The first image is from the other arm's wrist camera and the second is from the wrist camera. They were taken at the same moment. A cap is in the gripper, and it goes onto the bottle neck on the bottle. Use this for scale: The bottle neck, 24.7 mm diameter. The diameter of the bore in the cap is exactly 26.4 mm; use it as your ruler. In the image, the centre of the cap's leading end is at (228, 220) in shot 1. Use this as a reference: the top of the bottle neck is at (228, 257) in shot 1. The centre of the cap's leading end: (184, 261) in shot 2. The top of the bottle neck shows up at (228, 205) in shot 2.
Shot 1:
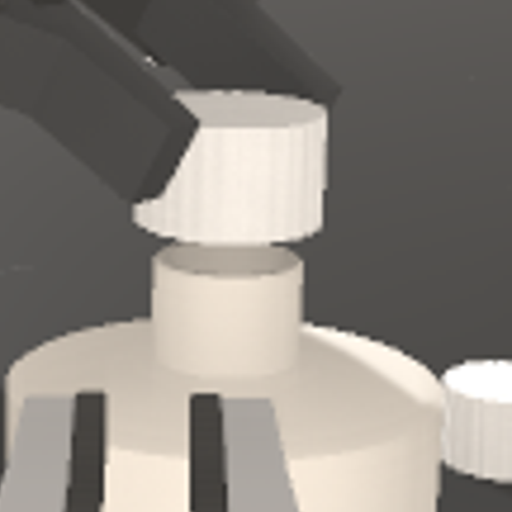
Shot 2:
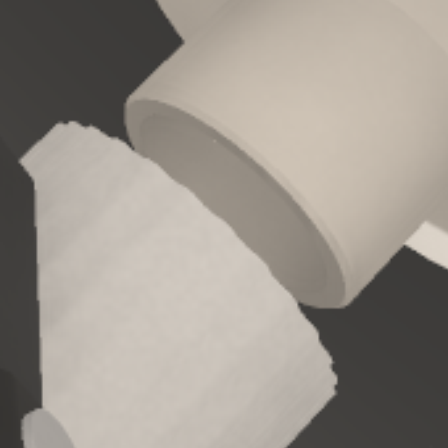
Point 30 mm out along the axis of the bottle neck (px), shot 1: (234, 76)
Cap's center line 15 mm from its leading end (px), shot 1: (231, 130)
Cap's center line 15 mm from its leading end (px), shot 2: (55, 392)
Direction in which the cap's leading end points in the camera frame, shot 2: [0.71, -0.67, 0.21]
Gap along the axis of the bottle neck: 6.2 mm
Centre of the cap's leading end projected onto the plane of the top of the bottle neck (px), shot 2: (235, 210)
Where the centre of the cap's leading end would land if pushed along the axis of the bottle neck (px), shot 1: (226, 256)
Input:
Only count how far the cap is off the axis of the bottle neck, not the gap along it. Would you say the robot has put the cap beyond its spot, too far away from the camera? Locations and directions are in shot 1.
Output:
Yes
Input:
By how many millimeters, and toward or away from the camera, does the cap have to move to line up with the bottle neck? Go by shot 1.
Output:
0.6 mm toward the camera.
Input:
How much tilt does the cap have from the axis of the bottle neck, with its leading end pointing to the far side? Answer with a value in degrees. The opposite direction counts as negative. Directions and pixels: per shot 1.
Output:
0
